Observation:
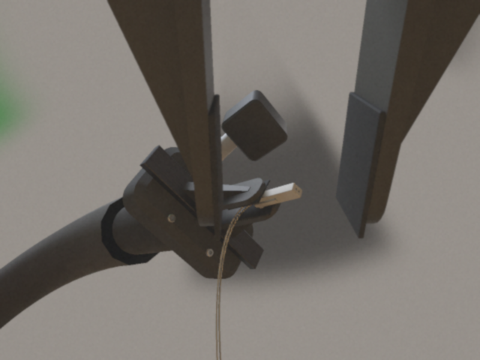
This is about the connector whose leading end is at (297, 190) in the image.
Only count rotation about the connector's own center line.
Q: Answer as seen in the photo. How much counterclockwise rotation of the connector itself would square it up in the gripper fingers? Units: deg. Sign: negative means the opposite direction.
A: -10
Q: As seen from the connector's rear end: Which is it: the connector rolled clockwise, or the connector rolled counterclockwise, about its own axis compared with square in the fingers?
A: Clockwise
